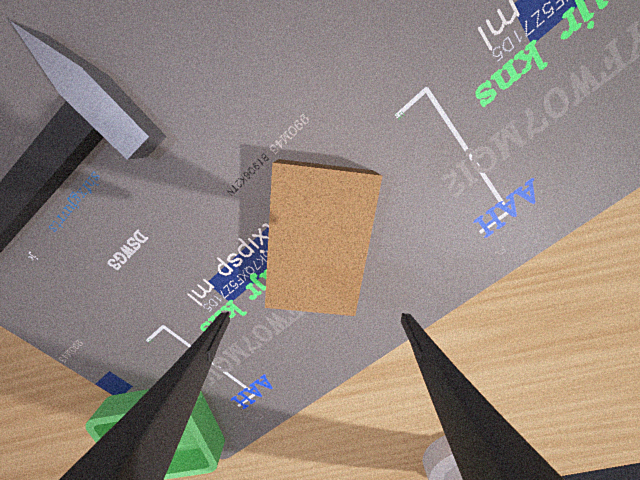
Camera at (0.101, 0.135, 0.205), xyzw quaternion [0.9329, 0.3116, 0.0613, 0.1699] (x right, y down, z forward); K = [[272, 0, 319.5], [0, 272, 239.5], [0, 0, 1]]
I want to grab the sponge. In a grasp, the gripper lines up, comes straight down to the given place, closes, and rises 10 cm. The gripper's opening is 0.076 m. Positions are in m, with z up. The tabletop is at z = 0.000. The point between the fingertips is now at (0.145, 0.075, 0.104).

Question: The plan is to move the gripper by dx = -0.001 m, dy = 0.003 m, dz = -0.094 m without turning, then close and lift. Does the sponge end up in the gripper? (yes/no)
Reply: yes
